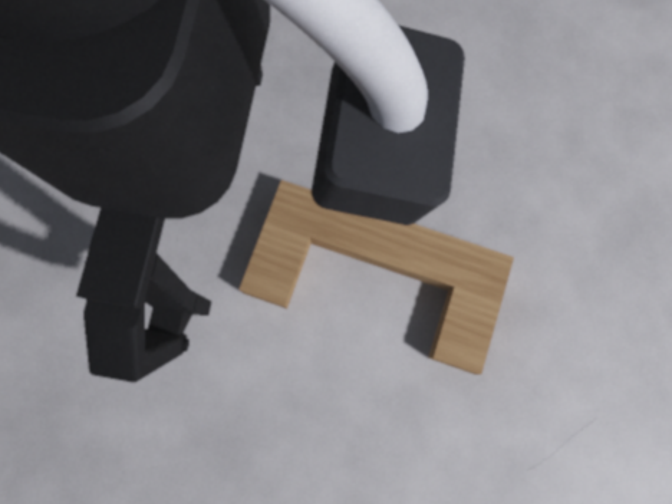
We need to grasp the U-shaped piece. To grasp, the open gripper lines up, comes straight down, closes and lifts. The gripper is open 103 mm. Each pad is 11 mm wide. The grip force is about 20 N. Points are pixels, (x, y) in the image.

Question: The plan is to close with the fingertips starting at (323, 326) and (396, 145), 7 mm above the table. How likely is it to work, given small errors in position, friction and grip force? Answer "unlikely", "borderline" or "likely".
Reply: likely
